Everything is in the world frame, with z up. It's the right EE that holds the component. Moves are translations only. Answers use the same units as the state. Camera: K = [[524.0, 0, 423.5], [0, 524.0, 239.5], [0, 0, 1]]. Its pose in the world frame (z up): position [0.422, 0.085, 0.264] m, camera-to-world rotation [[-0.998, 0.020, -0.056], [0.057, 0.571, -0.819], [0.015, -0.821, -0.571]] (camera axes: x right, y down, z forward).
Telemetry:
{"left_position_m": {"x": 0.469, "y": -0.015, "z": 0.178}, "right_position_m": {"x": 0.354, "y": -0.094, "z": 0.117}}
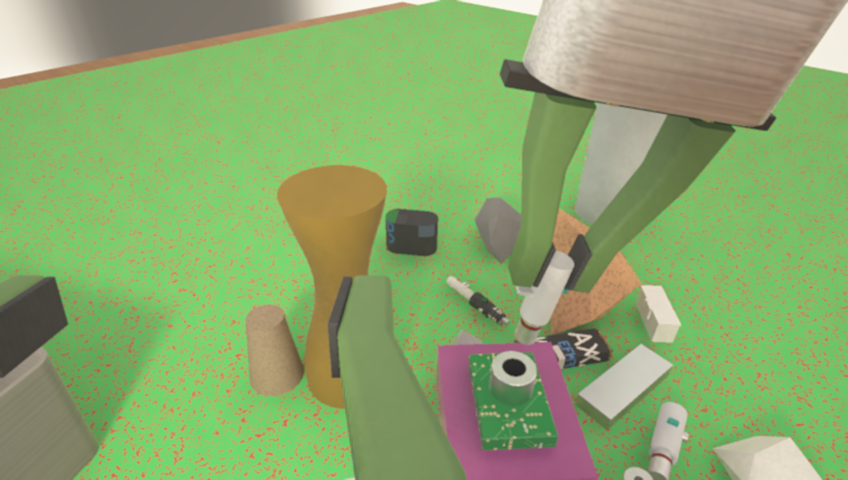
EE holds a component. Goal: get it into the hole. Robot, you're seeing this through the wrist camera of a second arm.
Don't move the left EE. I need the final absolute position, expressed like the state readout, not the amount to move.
{"x": 0.469, "y": -0.015, "z": 0.178}
